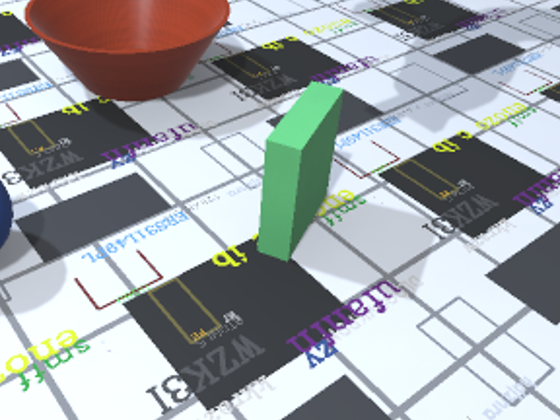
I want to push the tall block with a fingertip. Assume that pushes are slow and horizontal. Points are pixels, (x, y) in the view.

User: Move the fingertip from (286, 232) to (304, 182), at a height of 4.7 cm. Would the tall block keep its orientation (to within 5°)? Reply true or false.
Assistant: true
